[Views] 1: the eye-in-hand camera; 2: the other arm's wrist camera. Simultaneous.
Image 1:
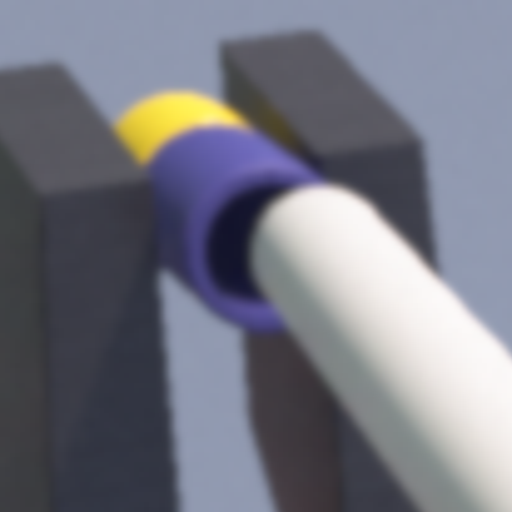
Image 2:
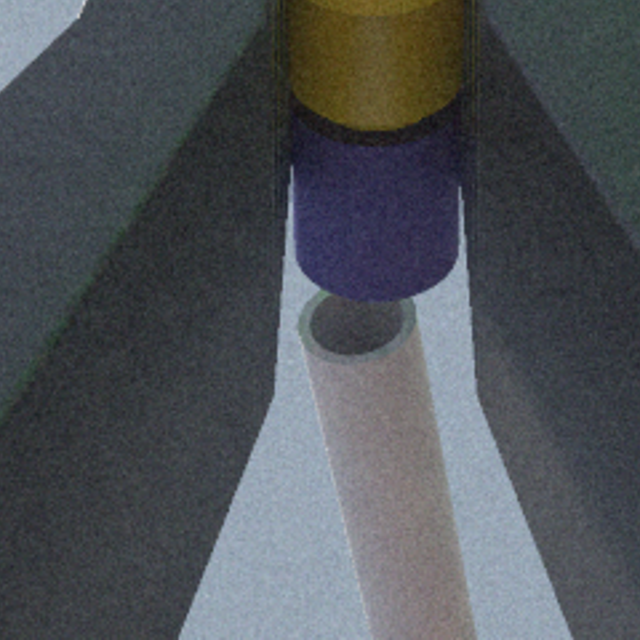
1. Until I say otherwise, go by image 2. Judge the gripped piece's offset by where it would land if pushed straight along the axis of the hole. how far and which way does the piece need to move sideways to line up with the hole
1.4 mm right
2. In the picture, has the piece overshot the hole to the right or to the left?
It has overshot to the left.
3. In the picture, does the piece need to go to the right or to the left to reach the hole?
It needs to go to the right.
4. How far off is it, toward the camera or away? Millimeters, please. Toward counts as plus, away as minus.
-1.0 mm
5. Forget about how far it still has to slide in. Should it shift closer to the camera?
Yes
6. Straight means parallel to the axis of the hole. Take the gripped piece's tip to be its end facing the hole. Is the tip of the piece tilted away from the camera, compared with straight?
No
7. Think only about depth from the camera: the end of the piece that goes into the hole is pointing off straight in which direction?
Toward the camera
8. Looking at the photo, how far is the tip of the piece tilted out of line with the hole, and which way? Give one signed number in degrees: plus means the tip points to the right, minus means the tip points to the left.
-8°
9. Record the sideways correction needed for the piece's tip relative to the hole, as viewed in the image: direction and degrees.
Right, 8°
